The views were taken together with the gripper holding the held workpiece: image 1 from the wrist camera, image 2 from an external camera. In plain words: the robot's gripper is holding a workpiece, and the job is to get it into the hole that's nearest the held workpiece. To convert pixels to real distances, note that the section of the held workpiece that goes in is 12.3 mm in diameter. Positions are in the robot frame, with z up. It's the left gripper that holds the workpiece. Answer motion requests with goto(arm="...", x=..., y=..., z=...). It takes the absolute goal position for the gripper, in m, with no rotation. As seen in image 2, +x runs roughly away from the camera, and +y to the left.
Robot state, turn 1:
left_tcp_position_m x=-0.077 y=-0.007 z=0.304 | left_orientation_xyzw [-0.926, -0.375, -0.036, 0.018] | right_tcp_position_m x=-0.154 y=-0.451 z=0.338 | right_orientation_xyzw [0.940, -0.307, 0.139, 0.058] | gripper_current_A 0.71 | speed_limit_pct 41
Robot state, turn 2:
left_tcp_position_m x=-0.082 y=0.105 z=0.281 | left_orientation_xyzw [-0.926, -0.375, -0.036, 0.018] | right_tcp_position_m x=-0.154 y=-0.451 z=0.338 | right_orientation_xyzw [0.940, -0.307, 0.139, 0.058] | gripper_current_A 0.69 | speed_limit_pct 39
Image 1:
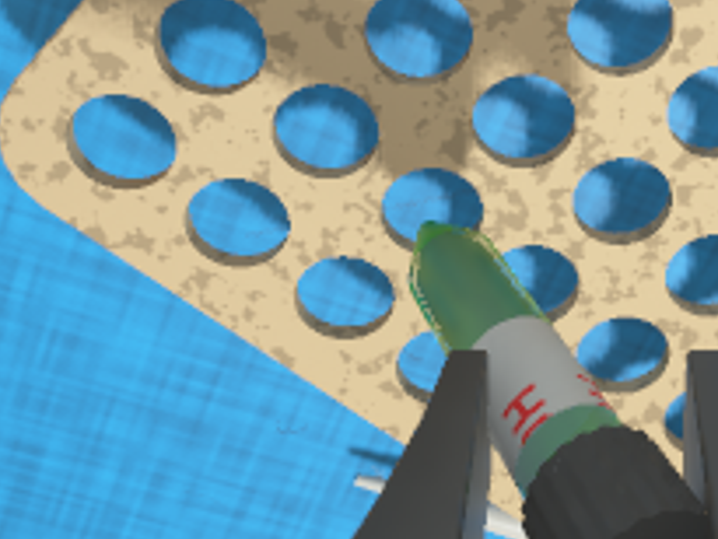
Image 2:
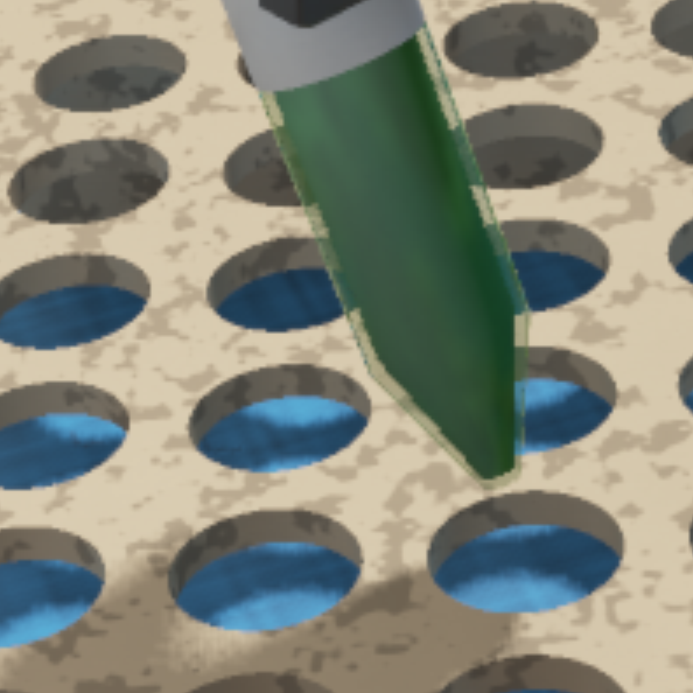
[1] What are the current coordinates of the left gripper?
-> x=-0.082 y=0.105 z=0.281
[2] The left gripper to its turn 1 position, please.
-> goto(arm="left", x=-0.077, y=-0.007, z=0.304)
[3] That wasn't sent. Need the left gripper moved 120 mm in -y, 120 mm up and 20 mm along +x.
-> goto(arm="left", x=-0.062, y=-0.015, z=0.401)
